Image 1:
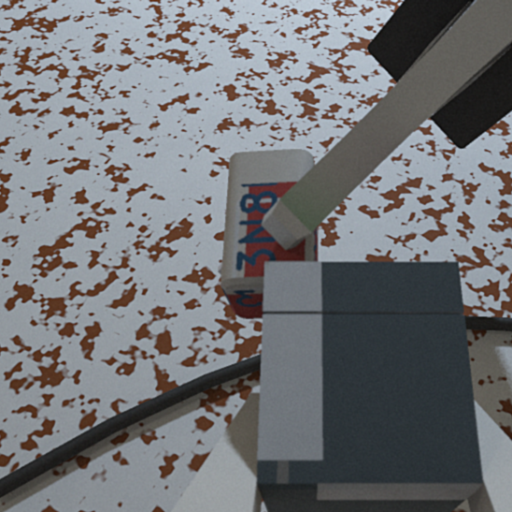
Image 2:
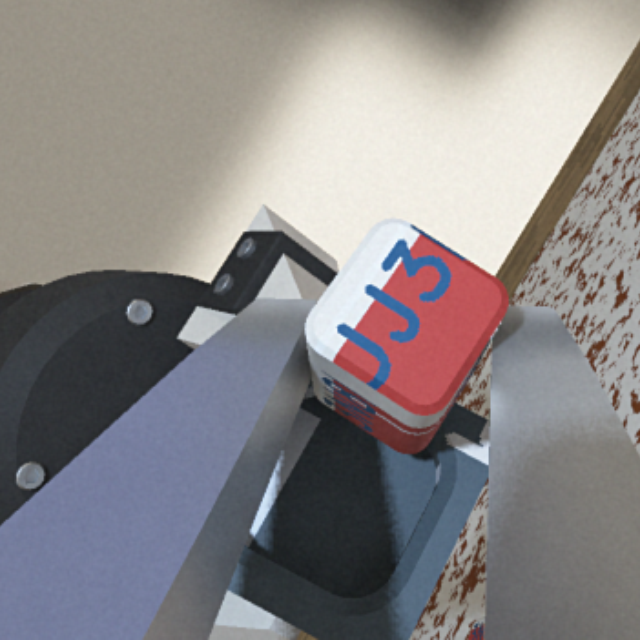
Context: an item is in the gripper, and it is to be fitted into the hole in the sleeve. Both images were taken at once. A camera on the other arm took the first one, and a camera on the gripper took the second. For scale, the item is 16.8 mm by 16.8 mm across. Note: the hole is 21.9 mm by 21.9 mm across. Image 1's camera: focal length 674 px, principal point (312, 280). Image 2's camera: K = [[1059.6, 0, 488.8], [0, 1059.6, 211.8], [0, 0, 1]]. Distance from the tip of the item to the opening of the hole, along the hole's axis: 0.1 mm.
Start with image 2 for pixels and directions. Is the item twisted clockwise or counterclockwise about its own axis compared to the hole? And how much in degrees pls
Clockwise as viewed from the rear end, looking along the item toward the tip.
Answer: clockwise, 5°
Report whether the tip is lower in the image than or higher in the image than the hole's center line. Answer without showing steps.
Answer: higher
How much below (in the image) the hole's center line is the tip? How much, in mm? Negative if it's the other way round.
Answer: -14.3
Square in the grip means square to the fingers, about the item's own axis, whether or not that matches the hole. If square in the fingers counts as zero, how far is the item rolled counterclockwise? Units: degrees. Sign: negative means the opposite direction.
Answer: -30
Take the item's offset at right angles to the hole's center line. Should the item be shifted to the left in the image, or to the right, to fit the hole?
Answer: It should be shifted to the left.
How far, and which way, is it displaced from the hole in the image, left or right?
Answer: 6.8 mm right
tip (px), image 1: (271, 301)
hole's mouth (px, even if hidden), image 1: (356, 303)
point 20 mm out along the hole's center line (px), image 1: (353, 212)
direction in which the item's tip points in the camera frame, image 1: [0.00, 0.89, -0.46]
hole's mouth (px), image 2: (336, 487)
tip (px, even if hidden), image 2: (396, 372)
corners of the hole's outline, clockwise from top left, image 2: (303, 367), (456, 448), (372, 615), (210, 527)
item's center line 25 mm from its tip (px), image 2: (406, 322)
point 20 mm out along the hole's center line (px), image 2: (335, 466)
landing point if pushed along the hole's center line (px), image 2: (396, 372)
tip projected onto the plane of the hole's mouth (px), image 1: (271, 302)
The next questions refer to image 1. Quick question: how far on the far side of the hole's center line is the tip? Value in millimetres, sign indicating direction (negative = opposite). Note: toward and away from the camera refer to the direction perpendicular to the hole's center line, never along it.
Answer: -0.4
